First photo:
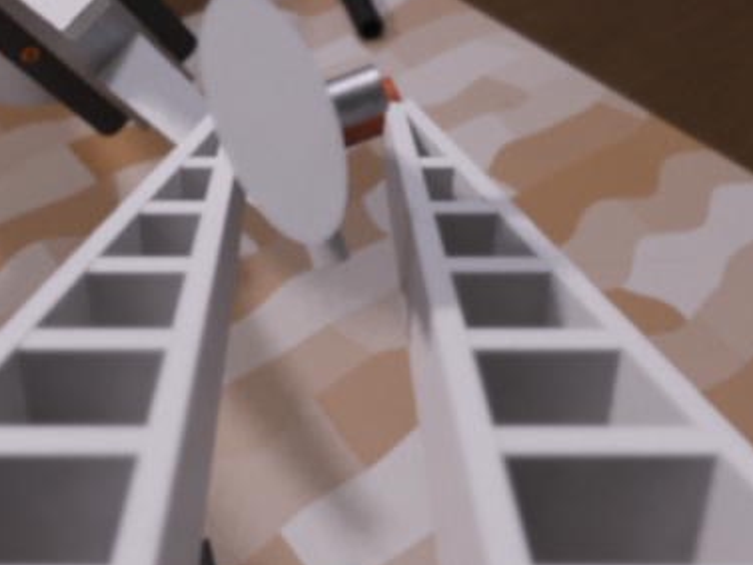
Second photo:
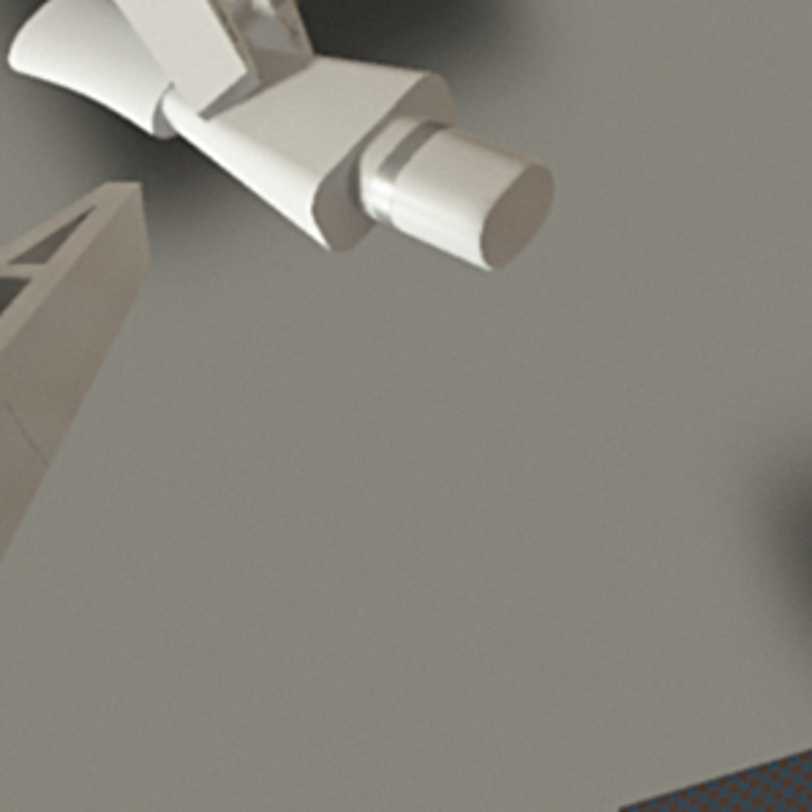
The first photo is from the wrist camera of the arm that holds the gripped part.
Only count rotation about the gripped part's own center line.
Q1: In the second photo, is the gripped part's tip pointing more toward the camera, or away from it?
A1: toward

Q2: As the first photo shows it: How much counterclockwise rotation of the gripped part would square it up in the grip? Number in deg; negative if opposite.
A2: -20.6

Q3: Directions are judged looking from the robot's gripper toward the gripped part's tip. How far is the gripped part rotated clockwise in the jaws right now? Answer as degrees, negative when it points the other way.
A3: -20.6

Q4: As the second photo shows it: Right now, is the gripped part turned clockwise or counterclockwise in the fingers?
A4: clockwise

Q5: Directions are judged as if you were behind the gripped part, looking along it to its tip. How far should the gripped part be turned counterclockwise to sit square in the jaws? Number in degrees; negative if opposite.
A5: -20.6

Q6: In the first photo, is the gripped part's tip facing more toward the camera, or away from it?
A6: away
